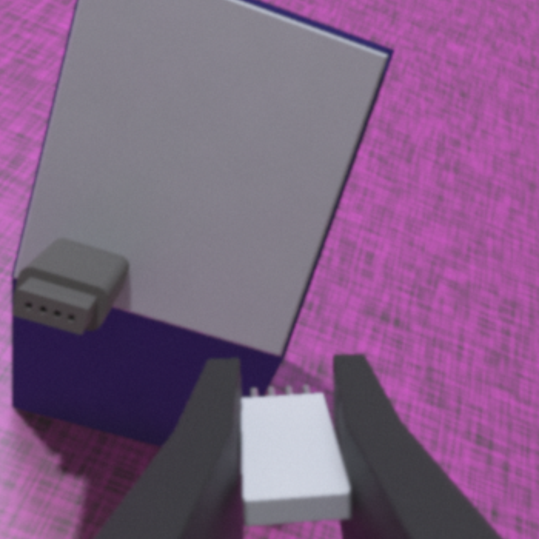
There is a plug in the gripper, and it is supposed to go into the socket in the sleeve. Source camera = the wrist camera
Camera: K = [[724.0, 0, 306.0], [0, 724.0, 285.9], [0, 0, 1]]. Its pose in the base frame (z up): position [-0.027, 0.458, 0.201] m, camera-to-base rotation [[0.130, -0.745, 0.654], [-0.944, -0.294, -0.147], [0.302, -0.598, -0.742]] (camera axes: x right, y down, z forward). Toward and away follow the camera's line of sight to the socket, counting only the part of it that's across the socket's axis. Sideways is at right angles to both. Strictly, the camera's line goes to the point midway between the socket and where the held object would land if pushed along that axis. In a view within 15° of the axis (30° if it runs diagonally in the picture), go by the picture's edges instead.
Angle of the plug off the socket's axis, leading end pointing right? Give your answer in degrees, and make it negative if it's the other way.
-1.2

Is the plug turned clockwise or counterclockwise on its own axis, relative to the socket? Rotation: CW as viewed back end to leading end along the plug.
counterclockwise

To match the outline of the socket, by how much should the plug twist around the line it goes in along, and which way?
Clockwise, 20.3°.

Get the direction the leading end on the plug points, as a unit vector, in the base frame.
[0.81, 0.02, -0.58]

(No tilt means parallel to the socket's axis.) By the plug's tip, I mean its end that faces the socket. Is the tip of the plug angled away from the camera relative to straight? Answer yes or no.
yes

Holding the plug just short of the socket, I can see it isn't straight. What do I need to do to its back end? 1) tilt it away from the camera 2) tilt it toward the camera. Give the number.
1

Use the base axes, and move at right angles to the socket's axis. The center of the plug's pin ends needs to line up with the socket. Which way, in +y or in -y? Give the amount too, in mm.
+y, 39.2 mm

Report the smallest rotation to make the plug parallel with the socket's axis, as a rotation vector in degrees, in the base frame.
[-1, -3, -1]

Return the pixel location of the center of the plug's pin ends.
x=280, y=389

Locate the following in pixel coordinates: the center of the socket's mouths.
x=50, y=312

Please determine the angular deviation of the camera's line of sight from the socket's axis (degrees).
25.4 deg

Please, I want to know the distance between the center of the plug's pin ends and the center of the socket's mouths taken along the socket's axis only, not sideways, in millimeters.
27.4 mm

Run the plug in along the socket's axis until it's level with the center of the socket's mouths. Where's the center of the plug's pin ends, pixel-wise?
x=277, y=323

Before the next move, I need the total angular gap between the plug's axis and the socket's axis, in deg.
3.3 deg
